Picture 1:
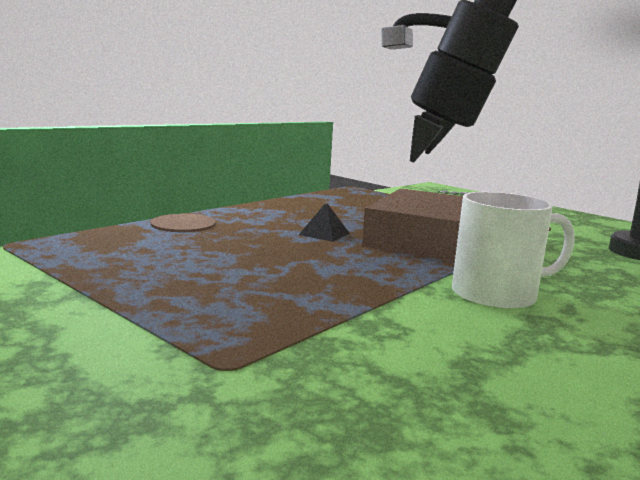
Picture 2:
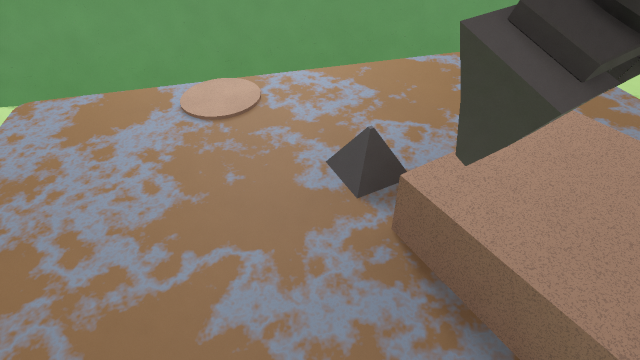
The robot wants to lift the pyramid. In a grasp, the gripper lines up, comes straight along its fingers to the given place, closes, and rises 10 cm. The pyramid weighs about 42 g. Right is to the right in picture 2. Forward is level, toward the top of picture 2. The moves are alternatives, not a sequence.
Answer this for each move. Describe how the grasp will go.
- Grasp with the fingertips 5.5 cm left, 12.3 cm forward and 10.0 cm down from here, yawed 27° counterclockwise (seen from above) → It slips out of the fingers as they lift.
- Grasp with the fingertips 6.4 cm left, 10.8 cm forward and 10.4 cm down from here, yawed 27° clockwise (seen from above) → It slips out of the fingers as they lift.
